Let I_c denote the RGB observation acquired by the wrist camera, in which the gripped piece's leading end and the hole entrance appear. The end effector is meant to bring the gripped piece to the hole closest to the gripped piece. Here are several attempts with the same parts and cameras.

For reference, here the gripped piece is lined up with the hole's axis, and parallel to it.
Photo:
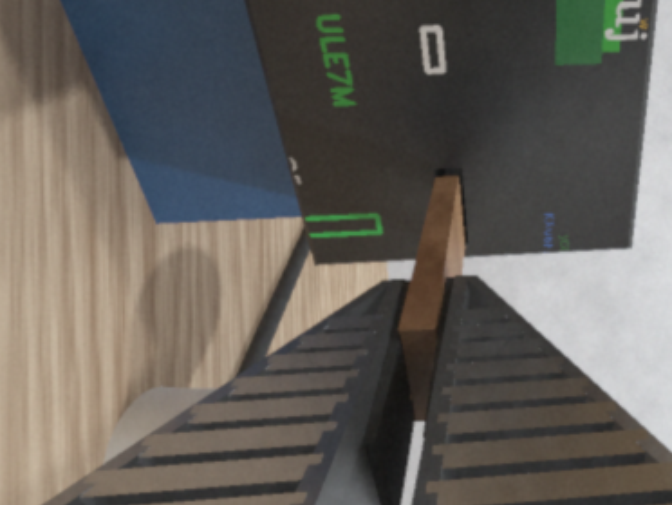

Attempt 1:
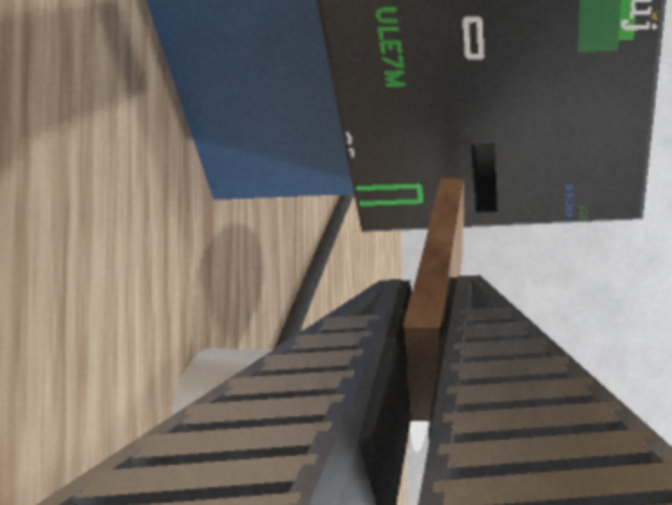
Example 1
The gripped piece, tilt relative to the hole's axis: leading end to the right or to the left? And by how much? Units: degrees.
0°
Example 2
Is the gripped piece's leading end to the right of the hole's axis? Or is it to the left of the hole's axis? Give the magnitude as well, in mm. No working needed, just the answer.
Left, 6.3 mm
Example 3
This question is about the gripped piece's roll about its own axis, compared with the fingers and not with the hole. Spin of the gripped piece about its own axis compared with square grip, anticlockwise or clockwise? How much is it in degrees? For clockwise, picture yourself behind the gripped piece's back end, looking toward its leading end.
Clockwise, 4°
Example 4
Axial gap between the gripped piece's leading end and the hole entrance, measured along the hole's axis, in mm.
16.2 mm

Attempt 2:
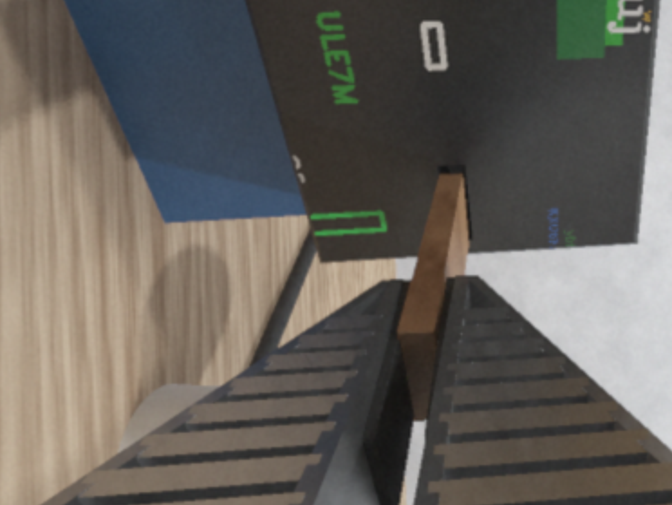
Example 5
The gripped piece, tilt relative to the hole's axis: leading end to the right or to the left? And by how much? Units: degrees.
Right, 1°
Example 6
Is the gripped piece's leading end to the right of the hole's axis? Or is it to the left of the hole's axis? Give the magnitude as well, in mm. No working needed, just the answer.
0.0 mm
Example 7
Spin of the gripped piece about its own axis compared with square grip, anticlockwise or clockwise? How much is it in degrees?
0°
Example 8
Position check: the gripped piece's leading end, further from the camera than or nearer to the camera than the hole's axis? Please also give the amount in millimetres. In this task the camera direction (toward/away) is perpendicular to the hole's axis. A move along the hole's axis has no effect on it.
Further, 0.1 mm
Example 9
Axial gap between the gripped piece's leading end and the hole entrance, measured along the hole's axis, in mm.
2.3 mm

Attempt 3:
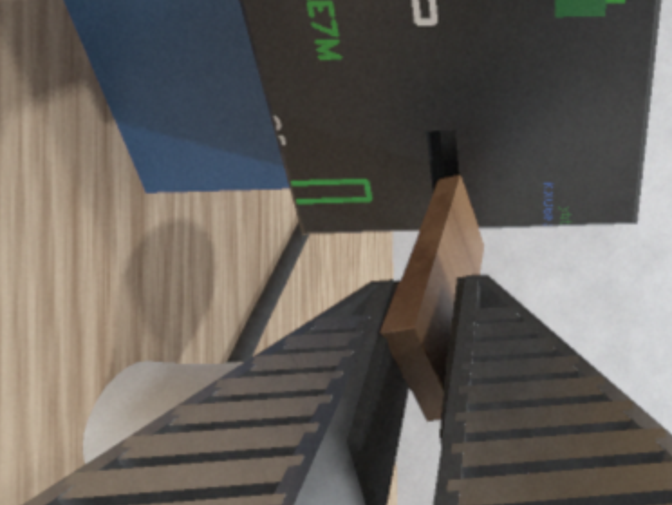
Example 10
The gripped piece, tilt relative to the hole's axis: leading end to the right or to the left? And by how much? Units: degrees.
Right, 3°
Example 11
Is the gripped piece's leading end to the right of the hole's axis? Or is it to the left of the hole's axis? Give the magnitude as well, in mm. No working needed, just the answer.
Right, 5.3 mm
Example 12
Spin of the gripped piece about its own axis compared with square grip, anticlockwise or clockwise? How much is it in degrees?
Anticlockwise, 13°
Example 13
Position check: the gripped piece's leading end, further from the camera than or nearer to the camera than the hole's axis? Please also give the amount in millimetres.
Further, 8.4 mm
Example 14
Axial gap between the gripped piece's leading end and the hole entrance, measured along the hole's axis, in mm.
0.4 mm

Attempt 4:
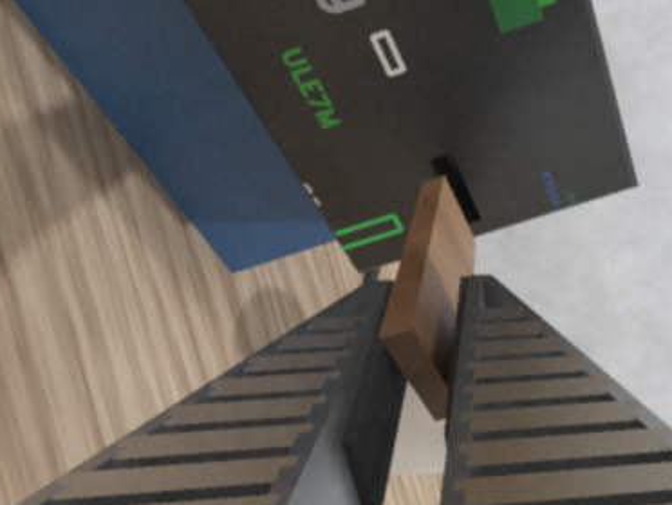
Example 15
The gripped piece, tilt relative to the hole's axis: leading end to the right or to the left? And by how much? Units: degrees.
0°
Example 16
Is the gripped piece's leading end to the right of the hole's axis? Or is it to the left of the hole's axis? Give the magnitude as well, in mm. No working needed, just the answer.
Left, 0.3 mm
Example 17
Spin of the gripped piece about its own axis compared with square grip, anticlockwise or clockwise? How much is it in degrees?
Anticlockwise, 17°
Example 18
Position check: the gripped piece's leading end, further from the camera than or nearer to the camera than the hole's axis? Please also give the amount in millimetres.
Nearer, 0.5 mm
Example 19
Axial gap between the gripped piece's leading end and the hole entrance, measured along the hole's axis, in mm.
10.1 mm

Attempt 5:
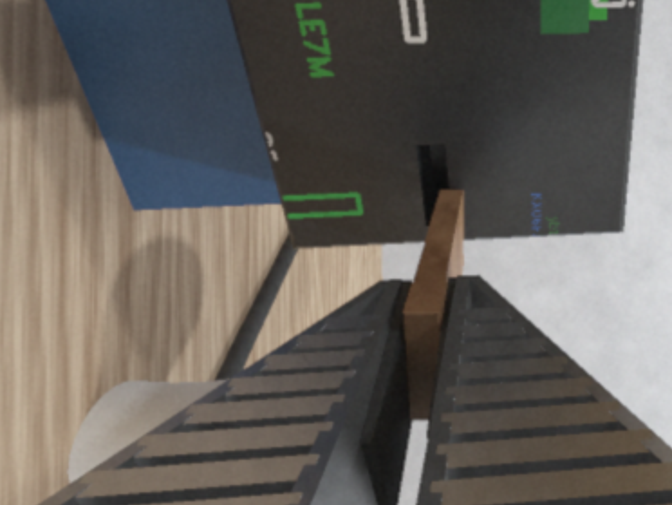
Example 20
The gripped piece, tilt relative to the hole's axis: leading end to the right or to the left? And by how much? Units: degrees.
Right, 2°
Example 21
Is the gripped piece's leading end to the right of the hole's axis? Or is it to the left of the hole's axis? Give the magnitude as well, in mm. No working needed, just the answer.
Right, 5.3 mm
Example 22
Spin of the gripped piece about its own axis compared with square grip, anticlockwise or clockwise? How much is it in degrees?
Clockwise, 3°
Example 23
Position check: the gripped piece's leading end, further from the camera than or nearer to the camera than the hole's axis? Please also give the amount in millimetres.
Further, 8.7 mm
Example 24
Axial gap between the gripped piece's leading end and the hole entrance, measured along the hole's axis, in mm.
1.1 mm

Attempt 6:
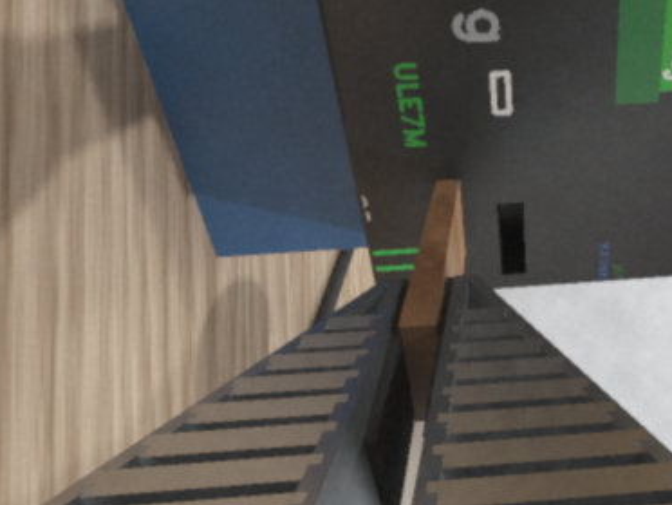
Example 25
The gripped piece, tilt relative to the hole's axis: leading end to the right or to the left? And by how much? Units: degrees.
0°
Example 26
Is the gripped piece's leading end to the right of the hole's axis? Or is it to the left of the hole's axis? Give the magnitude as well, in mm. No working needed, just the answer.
Left, 13.6 mm
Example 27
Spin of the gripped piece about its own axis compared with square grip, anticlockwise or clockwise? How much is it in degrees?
0°
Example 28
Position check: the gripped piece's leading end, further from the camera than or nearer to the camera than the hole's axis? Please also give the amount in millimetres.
Nearer, 6.7 mm
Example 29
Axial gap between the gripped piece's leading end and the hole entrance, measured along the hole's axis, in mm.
2.0 mm

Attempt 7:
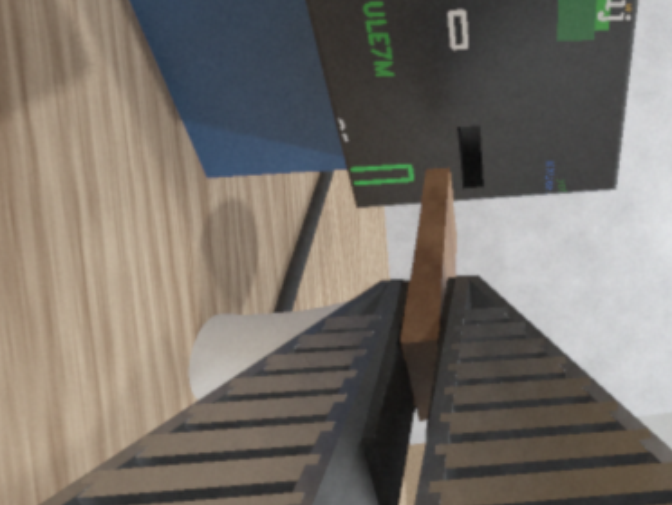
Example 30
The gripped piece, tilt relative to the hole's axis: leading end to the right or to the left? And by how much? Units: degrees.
0°
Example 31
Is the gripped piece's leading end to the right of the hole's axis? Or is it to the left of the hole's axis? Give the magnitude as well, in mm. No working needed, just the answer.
Left, 6.3 mm
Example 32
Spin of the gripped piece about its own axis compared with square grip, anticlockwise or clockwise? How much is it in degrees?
0°
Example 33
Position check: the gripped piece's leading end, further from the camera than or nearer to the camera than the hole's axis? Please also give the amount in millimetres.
Nearer, 4.7 mm
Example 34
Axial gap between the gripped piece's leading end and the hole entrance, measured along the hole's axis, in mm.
26.0 mm
